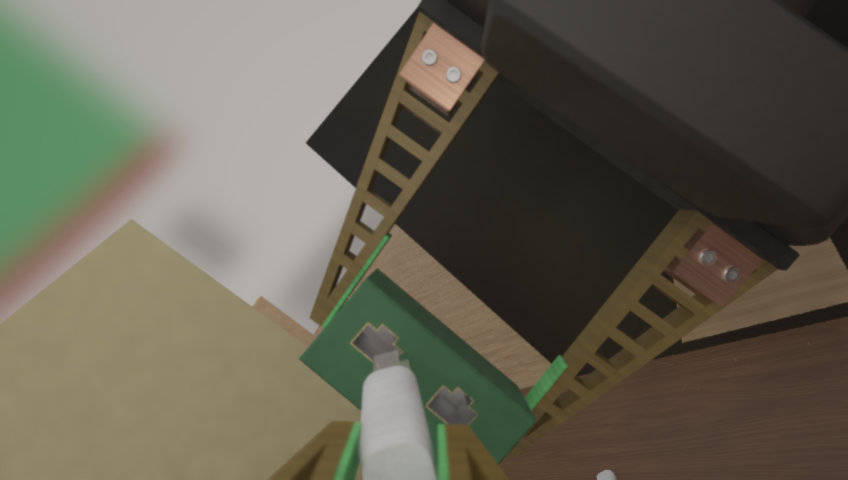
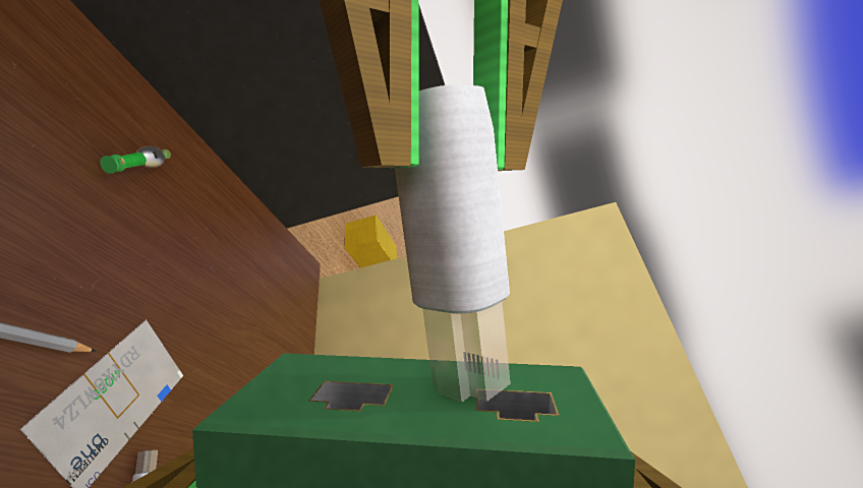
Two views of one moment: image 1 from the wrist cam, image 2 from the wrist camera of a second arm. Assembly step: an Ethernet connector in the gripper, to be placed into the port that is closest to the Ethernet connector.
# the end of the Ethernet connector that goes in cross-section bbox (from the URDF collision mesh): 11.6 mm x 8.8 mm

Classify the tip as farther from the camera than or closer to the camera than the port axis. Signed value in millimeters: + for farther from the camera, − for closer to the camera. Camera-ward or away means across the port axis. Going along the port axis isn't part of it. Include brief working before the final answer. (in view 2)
View 2: tip at (470, 385), port at (515, 401)
View 1: tip at (390, 372), port at (376, 347)
Let g be the gap along the axis, d the offset away from view 2's camera, and s the offset to the right in view 2
s ≈ -7.3 mm
In view 2 it looks 2.0 mm out along the axis: 0.9 g + 0.44 d + 0.02 s = 2.0
In view 1 it looks 4.8 mm out along the axis: 0.3 g + 0.9 d - 0.32 s = 4.8
Solving: g = 1.2 mm, d = 2.3 mm
Answer: 2.3
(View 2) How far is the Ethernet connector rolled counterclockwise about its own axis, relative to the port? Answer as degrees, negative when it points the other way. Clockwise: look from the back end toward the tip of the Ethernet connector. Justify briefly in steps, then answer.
Across its tip, its midline runs from (445, 377) to (499, 393)
Matched to the port, that would run from (436, 387) to (505, 382)
So it's rolled about 37° clockwise
Answer: -37
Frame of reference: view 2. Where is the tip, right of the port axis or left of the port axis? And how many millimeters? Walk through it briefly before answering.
Tip at (470, 385), port at (515, 401)
Gap along the axis ≈ 1.2 mm
Pushed straight in, it lands at (470, 392)
Its miss has a component of 44.6 px left
Scale that way ≈ 6.1 px/mm
Offset = 44.6 / 6.1 = 7.3 mm
Answer: 7.3 mm left
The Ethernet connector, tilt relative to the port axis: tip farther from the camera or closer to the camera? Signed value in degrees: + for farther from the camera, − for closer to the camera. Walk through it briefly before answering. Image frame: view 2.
If it were straight, the Ethernet connector would be seen about 65° from end-on
It's seen about 63° from end-on
Its back end leans 65 - 63 = 2° closer to the camera, so its tip points farther from the camera
Answer: 2
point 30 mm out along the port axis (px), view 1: (359, 388)
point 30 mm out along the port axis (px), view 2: (520, 216)
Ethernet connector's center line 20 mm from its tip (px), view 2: (457, 270)
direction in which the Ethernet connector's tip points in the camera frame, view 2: [0.12, 0.98, 0.15]
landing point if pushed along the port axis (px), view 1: (390, 371)
